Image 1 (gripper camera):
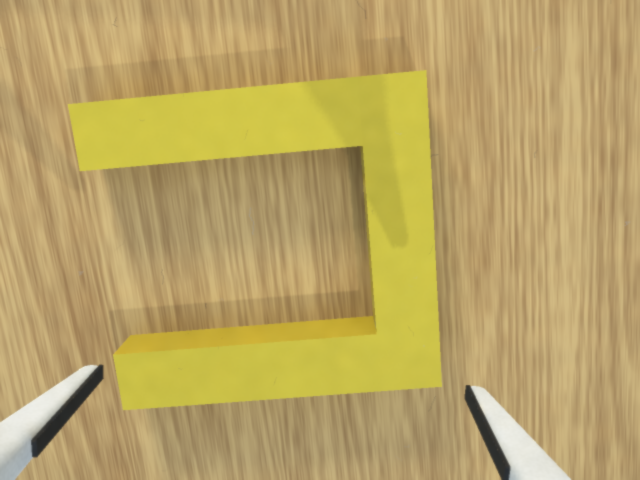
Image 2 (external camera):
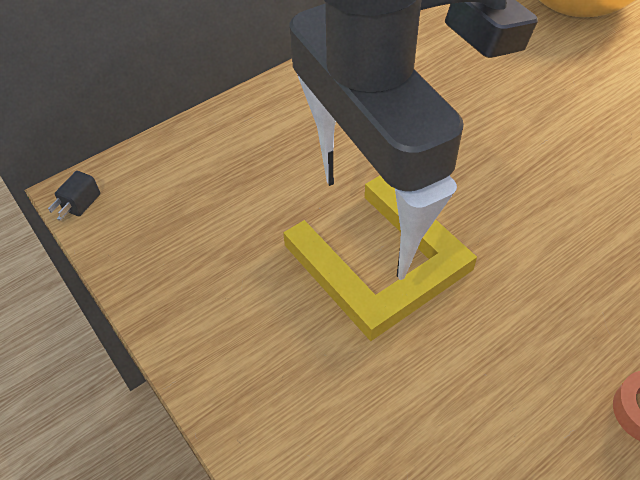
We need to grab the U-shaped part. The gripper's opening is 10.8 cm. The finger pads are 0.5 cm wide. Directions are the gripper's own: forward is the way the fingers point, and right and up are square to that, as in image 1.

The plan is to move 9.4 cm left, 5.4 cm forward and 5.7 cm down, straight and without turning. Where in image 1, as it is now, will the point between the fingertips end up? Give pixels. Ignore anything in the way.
(61, 437)

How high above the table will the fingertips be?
2.2 cm

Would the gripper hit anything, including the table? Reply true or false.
false

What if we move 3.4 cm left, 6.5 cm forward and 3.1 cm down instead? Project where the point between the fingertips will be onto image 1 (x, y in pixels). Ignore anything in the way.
(213, 373)

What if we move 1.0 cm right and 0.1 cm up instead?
(316, 379)

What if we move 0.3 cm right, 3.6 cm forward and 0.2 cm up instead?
(299, 329)

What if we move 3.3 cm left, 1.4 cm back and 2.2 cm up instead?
(158, 320)

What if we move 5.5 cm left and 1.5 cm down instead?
(101, 417)

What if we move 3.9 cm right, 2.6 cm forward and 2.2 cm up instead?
(408, 291)

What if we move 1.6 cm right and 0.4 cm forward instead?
(338, 377)

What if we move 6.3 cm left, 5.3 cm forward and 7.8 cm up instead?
(127, 104)
